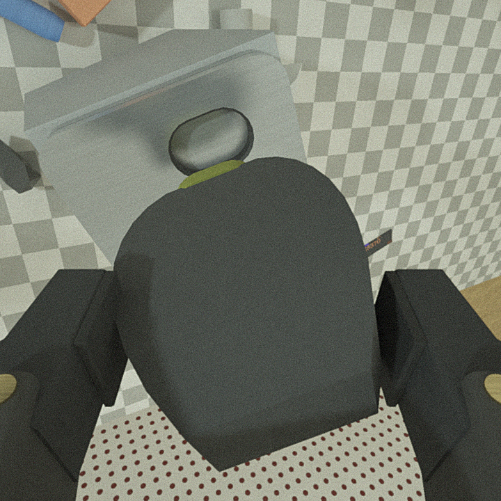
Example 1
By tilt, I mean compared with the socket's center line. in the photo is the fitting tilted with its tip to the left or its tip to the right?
right
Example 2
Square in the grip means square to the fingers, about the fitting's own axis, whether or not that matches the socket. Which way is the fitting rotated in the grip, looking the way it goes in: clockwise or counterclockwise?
counterclockwise
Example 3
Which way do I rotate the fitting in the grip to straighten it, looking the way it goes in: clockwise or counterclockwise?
clockwise
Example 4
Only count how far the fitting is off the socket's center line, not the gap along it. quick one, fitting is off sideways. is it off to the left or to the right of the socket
to the left
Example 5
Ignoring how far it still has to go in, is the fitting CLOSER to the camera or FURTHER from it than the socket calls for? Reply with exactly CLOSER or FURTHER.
FURTHER
